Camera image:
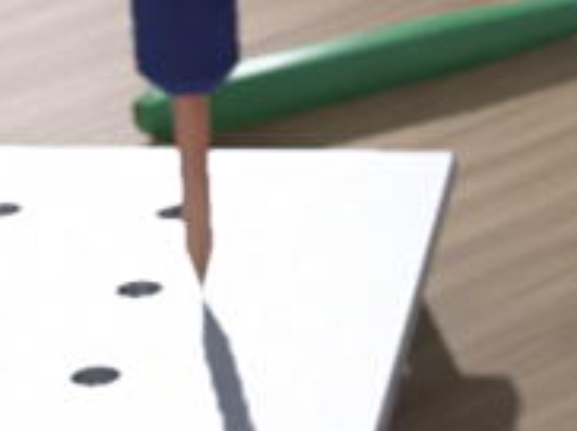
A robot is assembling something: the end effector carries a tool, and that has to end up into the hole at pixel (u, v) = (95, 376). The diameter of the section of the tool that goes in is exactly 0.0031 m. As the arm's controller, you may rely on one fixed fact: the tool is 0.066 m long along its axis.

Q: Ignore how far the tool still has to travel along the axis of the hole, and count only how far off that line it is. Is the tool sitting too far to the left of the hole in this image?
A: No

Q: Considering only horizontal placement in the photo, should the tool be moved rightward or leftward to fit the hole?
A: It should be moved leftward.

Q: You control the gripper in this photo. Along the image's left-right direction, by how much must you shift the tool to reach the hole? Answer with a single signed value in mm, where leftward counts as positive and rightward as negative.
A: +10.4 mm

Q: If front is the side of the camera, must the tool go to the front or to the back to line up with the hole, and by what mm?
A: To the front, 15.9 mm.

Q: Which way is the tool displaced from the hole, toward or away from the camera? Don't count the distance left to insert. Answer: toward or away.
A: away
